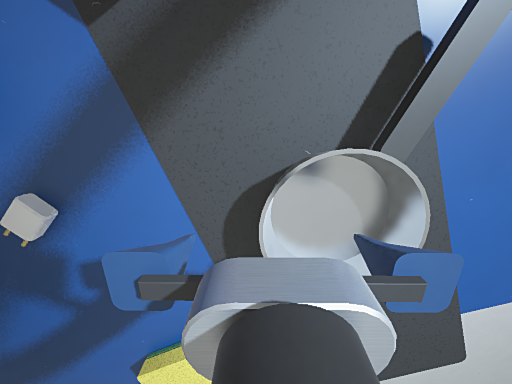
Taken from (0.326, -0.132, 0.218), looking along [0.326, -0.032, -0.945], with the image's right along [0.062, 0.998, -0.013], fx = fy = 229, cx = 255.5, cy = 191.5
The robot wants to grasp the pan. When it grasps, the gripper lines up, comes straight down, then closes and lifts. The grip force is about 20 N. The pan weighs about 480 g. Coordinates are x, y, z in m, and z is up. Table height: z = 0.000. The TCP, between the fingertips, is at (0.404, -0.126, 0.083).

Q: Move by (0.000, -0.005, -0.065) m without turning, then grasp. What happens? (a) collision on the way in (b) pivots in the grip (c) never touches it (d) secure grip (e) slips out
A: b

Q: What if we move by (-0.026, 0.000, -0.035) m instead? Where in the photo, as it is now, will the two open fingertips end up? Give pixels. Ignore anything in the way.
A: (202, 183) and (338, 183)

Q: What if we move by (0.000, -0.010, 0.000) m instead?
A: (180, 236) and (338, 236)

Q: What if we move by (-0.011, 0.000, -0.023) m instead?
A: (201, 206) and (342, 206)

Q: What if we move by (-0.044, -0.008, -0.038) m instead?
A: (190, 160) and (328, 160)

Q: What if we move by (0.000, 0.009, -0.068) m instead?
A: (223, 199) and (334, 199)

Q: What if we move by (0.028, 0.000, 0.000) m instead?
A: (201, 270) and (350, 270)

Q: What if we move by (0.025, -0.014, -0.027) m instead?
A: (192, 246) and (321, 246)

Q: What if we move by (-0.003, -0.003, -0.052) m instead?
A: (207, 203) and (327, 203)
